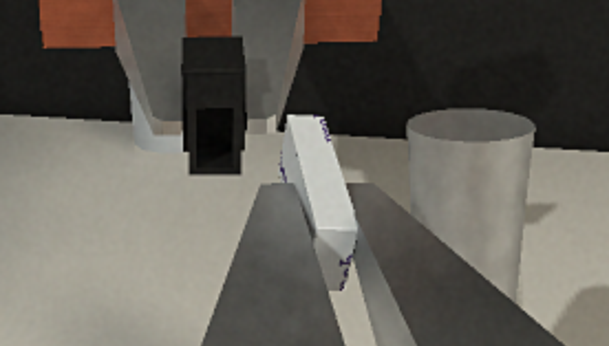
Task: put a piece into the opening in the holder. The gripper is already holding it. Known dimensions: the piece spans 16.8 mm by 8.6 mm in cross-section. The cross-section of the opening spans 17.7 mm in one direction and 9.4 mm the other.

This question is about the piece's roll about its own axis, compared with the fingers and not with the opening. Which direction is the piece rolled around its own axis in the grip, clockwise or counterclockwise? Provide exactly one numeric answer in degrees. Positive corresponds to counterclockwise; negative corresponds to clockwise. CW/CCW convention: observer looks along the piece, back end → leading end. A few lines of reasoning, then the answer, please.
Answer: Across its leading end, its midline runs from x=282, y=143 to x=317, y=145
Square in the fingers, that would run from x=282, y=144 to x=317, y=143
So it's rolled about 6° clockwise
Answer: -6
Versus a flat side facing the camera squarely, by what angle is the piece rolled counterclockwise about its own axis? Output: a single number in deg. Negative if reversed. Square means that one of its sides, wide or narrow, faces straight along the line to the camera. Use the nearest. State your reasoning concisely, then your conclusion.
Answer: Across its leading end, its midline runs from x=282, y=143 to x=317, y=145
Square to the camera, that would run from x=282, y=148 to x=317, y=139
So it's rolled about 21° clockwise
Answer: -21
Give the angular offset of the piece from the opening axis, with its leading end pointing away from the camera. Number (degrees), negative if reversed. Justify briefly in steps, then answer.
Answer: Leading end at x=300, y=144
30 mm back along its center line: x=320, y=220
If it were straight, that would be at x=315, y=217
The difference has a component of 4.2 px farther from the camera
At about 3.74 px/mm, that's 4.2 / 3.74 = 1.1 mm
Its back end leans asin(1.1 / 30) = 2° that way, so its leading end points closer to the camera
Answer: -2
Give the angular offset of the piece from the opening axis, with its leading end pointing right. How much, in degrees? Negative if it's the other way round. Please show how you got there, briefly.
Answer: Leading end at x=300, y=144
30 mm back along its center line: x=320, y=220
If it were straight, that would be at x=315, y=217
The difference has a component of 4.7 px right
At about 4.73 px/mm, that's 4.7 / 4.73 = 1.0 mm
Its back end leans asin(1.0 / 30) = 2° that way, so its leading end points left
Answer: -2
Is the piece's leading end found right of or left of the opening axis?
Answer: Right
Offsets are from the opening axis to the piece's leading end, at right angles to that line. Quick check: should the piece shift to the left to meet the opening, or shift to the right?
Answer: It should shift to the left.
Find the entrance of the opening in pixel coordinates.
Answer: x=215, y=139
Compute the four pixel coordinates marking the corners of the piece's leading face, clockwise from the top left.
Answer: x=287, y=114, x=323, y=115, x=312, y=173, x=277, y=171
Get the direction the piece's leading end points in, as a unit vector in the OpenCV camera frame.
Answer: [-0.01, -0.55, 0.84]
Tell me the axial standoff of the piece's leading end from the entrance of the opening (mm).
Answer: 5.0 mm
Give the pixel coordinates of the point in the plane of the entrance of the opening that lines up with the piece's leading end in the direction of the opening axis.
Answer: x=297, y=133
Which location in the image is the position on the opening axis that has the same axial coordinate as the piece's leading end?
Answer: x=215, y=149
